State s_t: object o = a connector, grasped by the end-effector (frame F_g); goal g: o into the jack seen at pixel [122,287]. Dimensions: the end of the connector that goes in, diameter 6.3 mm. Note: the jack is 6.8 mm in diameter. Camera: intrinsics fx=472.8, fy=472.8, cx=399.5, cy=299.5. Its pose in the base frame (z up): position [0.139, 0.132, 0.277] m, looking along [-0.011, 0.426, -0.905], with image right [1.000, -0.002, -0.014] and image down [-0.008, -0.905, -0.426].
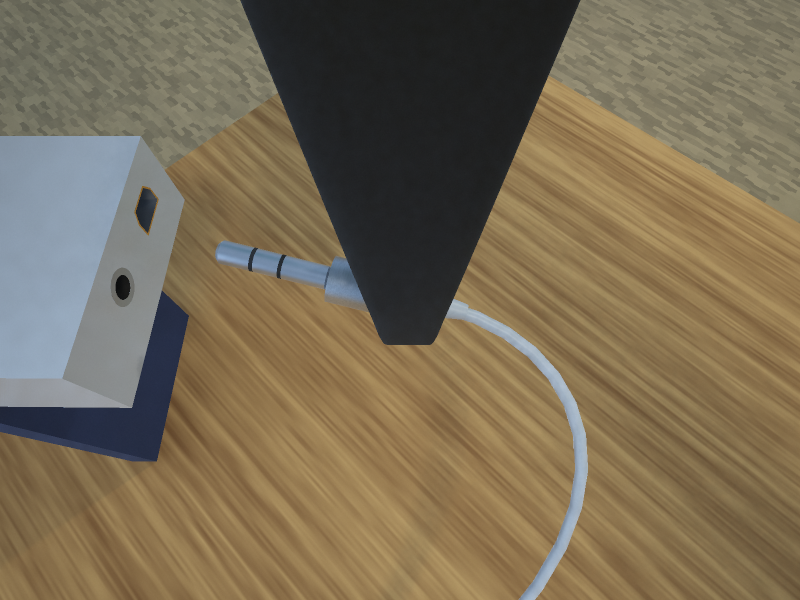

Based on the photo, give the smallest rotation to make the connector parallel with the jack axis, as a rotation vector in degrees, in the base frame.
[0, -8, 11]
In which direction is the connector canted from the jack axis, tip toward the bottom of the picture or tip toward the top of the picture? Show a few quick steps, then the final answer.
Tip at (218, 251)
30 mm back along its center line: (330, 278)
If it were straight, that would be at (333, 251)
The difference has a component of 27.3 px toward the bottom of the picture
At about 3.83 px/mm, that's 27.3 / 3.83 = 7.1 mm
Its tail end leans asin(7.1 / 30) = 14° that way, so its tip points toward the top of the picture
Final answer: Up
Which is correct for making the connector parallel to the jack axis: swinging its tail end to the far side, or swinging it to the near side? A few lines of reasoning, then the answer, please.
If it were straight, the connector would be seen about 68° from end-on
It's seen about 70° from end-on
Its tail end leans 70 - 68 = 2° to the far side, so its tip points to the near side
Final answer: Near side
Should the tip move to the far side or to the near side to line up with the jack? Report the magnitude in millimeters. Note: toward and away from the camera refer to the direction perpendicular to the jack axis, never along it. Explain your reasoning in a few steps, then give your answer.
Tip at (218, 251), jack at (122, 287)
Gap along the axis ≈ 28.2 mm
Pushed straight in, it lands at (112, 250)
Its miss has a component of 9.6 px to the near side
Scale that way ≈ 2.29 px/mm
Offset = 9.6 / 2.29 = 4.2 mm
Final answer: 4.2 mm to the far side
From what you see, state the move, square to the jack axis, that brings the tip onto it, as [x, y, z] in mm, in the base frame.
[-0.1, -6.5, -8.4]
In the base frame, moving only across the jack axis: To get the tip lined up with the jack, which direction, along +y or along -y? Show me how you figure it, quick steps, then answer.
Move toward the bottom of the picture ≈ 9.8 mm, along [-0.01, -0.88, -0.48]
Move to the far side ≈ 4.2 mm, along [0.01, 0.48, -0.88]
y: 9.8 × -0.88 + 4.2 × 0.48 = -6.6 mm
Final answer: -y
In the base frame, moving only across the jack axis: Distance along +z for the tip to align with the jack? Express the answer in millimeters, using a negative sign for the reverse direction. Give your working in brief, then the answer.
Move toward the bottom of the picture ≈ 9.8 mm, along [-0.01, -0.88, -0.48]
Move to the far side ≈ 4.2 mm, along [0.01, 0.48, -0.88]
z: 9.8 × -0.48 + 4.2 × -0.88 = -8.4 mm
Final answer: -8.4
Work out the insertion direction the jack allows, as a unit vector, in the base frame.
[-1.00, 0.01, 0.00]
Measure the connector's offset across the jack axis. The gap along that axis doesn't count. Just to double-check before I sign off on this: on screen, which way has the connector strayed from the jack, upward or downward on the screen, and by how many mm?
Upward, 9.8 mm
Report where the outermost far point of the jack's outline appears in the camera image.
(130, 286)
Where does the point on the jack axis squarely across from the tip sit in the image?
(225, 287)
